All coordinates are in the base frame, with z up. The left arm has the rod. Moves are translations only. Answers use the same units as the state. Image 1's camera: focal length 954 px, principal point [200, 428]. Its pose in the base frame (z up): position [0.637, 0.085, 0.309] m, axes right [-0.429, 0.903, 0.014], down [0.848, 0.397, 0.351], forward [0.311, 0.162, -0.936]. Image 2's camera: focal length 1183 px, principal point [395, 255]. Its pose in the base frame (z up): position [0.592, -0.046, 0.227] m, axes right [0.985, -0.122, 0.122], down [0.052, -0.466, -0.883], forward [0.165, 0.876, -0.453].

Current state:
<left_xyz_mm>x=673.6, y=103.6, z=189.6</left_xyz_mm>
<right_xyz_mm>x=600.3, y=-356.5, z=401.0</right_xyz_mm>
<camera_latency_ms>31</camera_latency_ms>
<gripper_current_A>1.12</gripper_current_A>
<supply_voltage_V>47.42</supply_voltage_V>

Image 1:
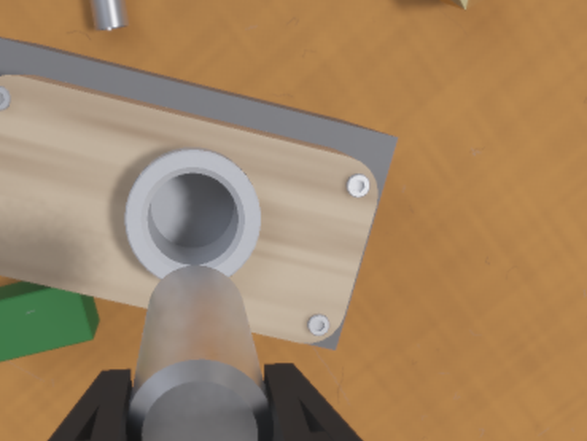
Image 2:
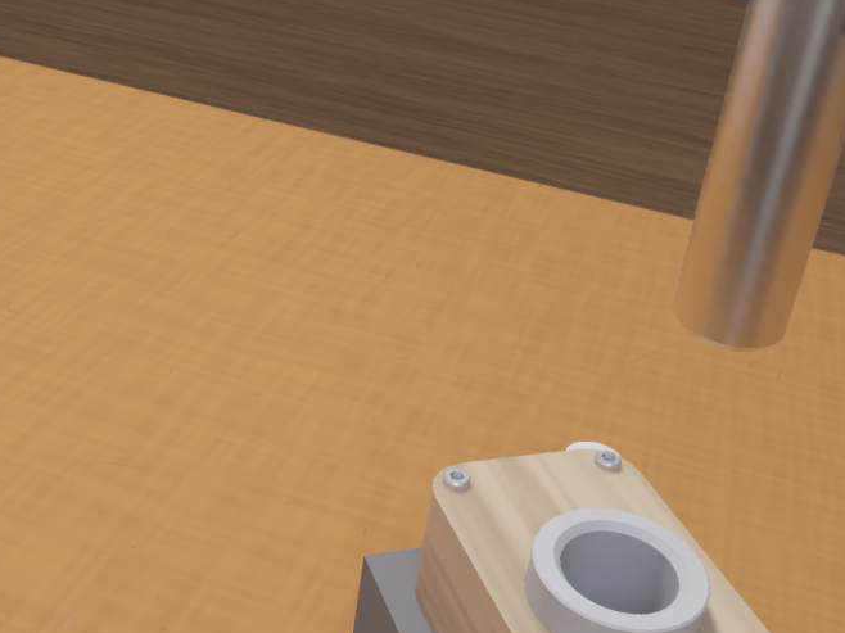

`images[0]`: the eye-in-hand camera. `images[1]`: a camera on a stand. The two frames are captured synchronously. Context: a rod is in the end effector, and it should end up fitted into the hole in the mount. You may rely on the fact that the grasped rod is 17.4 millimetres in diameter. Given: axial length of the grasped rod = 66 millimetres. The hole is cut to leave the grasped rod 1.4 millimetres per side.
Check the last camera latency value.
31 ms
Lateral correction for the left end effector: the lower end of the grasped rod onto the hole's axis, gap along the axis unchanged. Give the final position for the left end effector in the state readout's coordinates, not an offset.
x=664.9, y=99.2, z=189.6
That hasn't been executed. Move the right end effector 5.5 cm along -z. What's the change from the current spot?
x=0.0, y=0.0, z=-55.0
